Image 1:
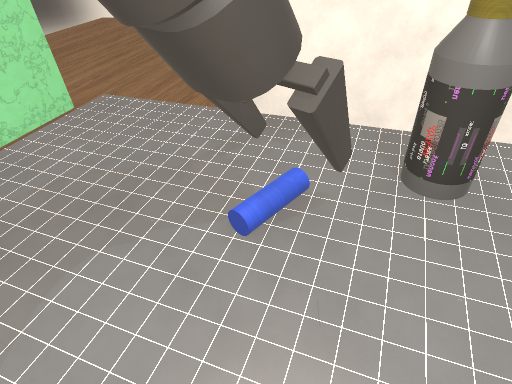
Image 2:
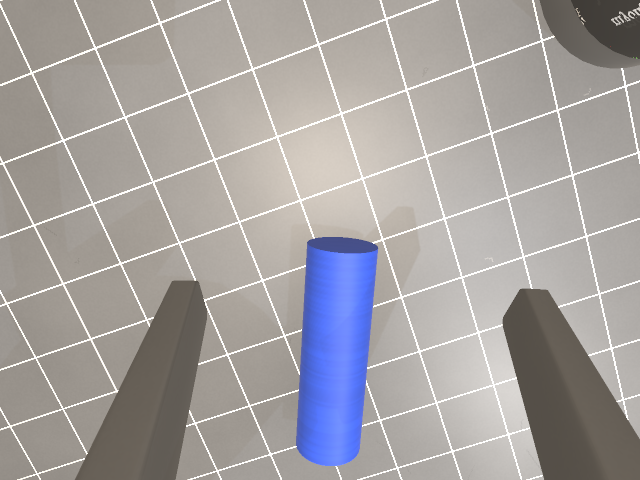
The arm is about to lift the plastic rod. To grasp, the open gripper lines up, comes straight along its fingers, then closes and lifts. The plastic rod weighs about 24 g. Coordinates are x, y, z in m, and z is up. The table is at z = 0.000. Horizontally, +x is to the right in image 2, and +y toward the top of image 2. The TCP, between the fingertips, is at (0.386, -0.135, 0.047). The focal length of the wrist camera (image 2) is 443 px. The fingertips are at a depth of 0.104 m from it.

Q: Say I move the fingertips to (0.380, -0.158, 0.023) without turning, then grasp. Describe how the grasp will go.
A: It slips out of the fingers as they lift.

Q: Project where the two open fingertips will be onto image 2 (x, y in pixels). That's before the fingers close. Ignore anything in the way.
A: (208, 344) and (451, 349)

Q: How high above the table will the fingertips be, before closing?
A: 0.023 m

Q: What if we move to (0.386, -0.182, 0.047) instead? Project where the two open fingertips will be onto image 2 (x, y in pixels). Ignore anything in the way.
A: (213, 472) and (493, 478)

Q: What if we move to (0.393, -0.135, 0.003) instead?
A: (258, 251) and (476, 256)

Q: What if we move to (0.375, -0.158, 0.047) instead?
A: (164, 385) and (458, 392)

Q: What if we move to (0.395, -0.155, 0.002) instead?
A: (266, 308) and (477, 313)

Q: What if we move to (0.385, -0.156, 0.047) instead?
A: (204, 378) and (499, 384)
